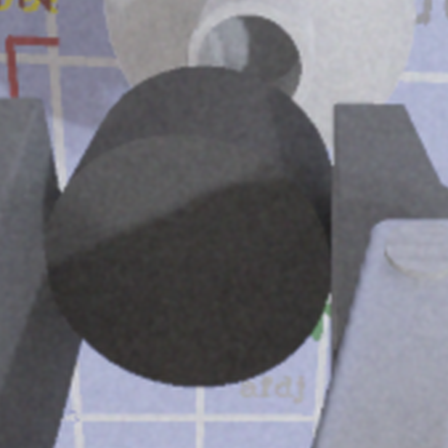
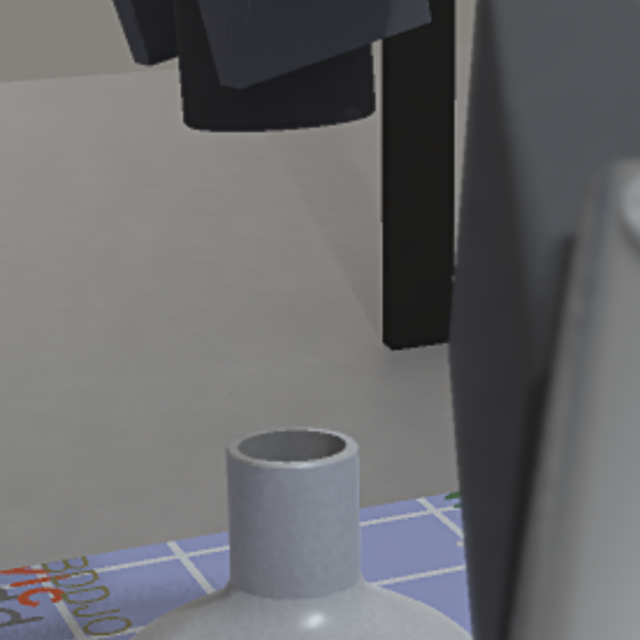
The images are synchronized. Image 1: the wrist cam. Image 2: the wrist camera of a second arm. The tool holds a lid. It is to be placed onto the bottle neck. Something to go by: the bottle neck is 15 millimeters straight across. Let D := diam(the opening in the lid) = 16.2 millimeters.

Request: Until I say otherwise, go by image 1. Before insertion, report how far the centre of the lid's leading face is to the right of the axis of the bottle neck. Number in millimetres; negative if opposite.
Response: -0.8
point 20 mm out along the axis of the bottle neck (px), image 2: [287, 272]
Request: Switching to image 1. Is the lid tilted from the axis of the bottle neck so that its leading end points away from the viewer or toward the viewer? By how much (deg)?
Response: 2.7 degrees toward
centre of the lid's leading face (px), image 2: [280, 118]
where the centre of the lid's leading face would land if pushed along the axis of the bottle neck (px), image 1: [242, 67]
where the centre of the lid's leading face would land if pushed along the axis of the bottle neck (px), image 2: [289, 443]
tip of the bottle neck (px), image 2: [292, 445]
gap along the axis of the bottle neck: 36.9 mm
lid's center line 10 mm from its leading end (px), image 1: [198, 236]
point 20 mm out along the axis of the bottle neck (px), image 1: [237, 121]
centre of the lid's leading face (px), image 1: [212, 183]
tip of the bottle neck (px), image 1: [249, 67]
